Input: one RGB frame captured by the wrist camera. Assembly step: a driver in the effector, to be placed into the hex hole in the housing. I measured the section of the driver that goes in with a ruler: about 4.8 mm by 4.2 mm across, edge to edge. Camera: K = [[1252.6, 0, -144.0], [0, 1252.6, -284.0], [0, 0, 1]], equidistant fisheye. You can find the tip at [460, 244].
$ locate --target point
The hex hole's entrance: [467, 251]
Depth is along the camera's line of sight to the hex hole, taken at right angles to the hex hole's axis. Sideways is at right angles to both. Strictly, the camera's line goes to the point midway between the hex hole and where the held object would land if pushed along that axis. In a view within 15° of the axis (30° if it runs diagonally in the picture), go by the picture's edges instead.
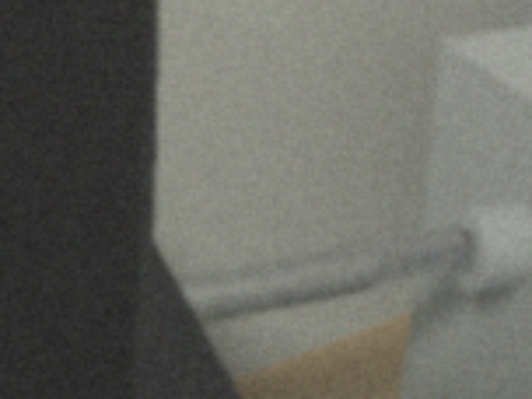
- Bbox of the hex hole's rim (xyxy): [457, 229, 477, 273]
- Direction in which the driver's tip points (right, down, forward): [0.99, -0.11, -0.02]
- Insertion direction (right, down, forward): [1.00, -0.04, 0.00]
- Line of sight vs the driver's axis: 67 degrees

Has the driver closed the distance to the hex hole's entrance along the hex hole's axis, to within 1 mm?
Yes
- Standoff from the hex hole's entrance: 0.3 mm
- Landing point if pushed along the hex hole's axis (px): [463, 243]
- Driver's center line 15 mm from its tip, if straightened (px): [324, 266]
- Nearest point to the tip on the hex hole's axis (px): [464, 252]

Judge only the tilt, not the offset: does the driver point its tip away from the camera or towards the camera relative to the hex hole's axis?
Towards

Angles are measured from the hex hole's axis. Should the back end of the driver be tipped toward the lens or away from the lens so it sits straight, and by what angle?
Toward the lens, 3°

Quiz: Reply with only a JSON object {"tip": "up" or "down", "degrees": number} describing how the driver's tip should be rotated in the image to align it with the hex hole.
{"tip": "down", "degrees": 4}

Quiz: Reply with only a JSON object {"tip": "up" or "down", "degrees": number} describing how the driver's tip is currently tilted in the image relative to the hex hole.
{"tip": "up", "degrees": 4}

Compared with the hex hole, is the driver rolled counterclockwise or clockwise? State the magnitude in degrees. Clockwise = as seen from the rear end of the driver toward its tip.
Can't tell exactly from this view: somewhere between 4 degrees clockwise and 32 degrees counterclockwise. I'd look again from closer, or from another side.
